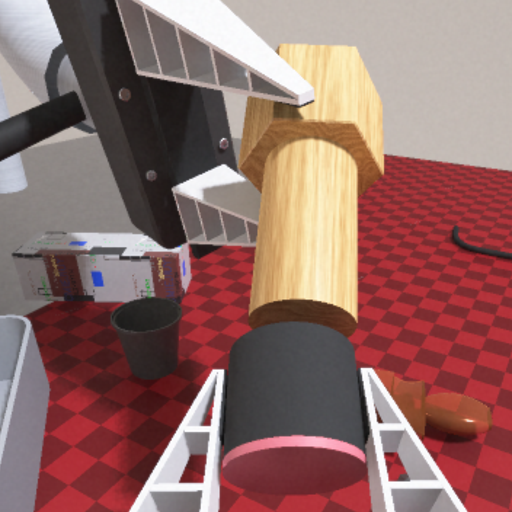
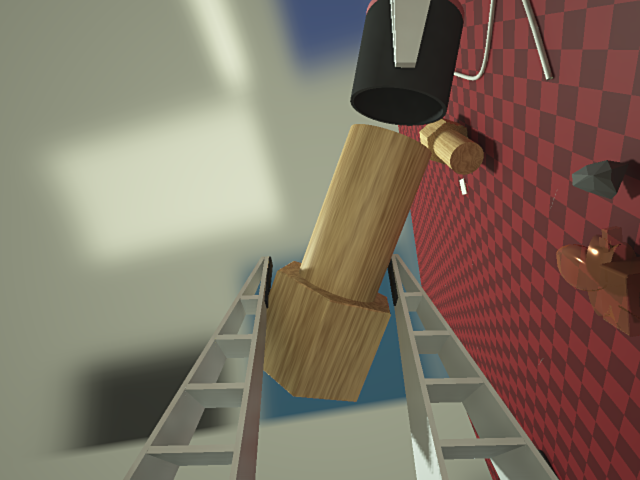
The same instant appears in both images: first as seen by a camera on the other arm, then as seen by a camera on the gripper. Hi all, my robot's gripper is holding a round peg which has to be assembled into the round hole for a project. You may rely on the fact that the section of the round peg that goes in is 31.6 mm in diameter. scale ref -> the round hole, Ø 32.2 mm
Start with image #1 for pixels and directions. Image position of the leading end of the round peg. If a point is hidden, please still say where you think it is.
[302, 325]
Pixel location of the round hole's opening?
[291, 358]
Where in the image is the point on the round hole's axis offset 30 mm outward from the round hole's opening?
[289, 276]
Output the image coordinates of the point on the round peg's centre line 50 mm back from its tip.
[309, 190]
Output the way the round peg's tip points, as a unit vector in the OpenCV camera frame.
[-0.06, 0.90, -0.43]
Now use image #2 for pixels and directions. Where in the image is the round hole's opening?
[397, 108]
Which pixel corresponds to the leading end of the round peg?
[390, 141]
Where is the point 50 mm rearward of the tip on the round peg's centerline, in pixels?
[344, 265]
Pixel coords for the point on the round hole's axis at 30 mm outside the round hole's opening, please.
[381, 189]
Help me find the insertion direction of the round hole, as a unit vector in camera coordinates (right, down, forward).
[0.18, -0.98, -0.01]
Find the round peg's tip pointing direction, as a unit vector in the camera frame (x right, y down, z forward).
[0.34, -0.93, -0.11]
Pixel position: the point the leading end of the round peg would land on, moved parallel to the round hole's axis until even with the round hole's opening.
[396, 111]
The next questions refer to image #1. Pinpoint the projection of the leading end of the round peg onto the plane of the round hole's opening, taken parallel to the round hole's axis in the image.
[303, 358]
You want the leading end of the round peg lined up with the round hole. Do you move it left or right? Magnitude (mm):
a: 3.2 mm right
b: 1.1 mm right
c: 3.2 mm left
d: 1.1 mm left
c
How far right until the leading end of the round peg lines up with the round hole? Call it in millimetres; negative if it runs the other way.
-3.2
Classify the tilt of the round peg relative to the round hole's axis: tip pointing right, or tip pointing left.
left
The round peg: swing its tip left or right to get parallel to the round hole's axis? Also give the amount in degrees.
right, 5 degrees
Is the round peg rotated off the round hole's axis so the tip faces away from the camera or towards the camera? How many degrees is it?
away, 10 degrees
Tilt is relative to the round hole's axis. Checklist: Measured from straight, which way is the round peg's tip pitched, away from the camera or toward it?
The tip is pitched 10° away from the camera.
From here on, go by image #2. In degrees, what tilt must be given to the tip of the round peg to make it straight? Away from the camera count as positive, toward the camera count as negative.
+4°
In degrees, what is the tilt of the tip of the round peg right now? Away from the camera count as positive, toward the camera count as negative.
-4°
